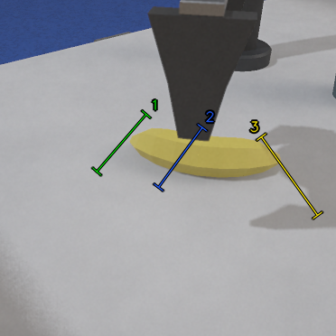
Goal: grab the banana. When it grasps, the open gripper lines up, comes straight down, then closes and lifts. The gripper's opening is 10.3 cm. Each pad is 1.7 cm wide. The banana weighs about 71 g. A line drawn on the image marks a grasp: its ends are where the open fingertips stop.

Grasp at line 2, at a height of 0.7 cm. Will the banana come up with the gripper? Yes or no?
Yes
